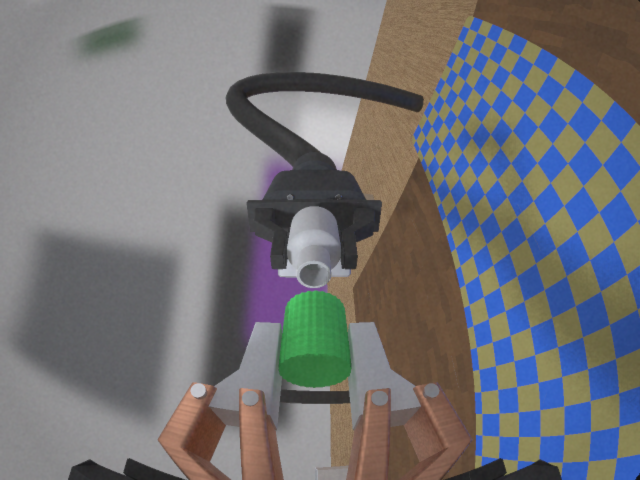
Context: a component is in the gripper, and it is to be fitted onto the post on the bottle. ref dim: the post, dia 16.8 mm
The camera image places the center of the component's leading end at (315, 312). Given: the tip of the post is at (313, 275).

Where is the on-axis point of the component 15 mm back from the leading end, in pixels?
(315, 342)
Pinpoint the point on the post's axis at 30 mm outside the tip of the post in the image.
(313, 323)
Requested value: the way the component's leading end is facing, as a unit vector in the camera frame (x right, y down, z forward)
[0.00, -0.50, 0.86]
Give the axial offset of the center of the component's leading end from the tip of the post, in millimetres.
24.2
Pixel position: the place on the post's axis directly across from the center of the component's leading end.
(313, 312)
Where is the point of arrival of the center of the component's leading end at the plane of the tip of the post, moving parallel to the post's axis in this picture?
(315, 274)
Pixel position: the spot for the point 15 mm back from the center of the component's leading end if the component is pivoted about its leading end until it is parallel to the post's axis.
(315, 342)
